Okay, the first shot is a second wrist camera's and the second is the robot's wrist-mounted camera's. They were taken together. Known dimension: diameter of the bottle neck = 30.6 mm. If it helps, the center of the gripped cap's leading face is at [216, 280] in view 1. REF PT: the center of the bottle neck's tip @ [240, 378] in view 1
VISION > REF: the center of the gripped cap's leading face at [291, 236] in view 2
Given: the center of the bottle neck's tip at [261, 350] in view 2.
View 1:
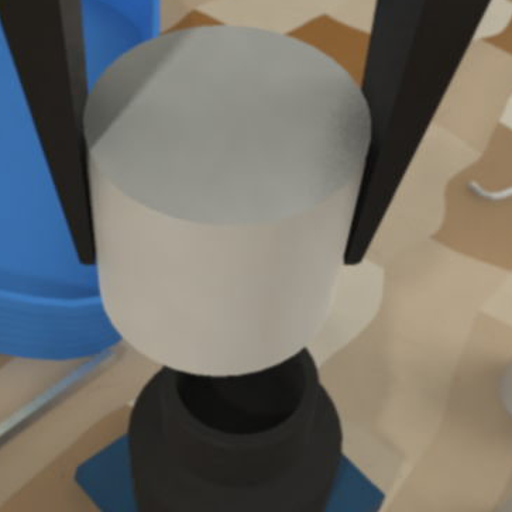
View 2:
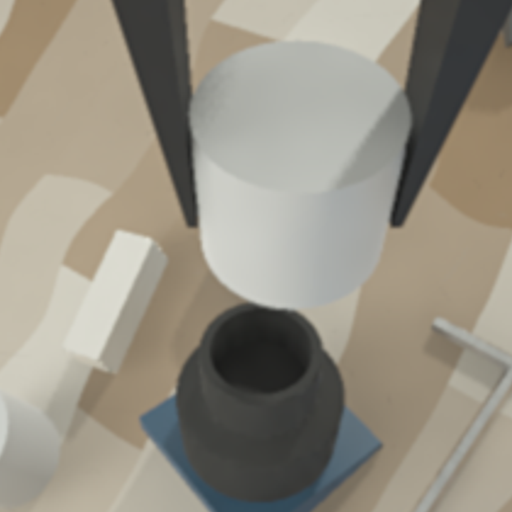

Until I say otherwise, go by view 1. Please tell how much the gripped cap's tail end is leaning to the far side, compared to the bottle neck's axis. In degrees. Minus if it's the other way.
1.2
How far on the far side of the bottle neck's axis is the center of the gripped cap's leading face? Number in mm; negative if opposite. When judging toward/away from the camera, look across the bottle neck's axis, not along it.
-5.4
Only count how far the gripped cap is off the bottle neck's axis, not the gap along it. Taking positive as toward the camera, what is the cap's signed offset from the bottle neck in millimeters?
+5.4 mm
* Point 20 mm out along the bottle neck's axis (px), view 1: [246, 314]
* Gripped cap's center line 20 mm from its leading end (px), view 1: [222, 184]
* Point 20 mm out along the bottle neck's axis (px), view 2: [262, 300]
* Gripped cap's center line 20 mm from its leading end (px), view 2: [296, 162]
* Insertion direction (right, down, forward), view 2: [-0.01, 0.50, 0.87]
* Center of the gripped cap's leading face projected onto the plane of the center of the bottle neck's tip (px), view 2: [284, 333]
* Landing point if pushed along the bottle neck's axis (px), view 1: [210, 400]
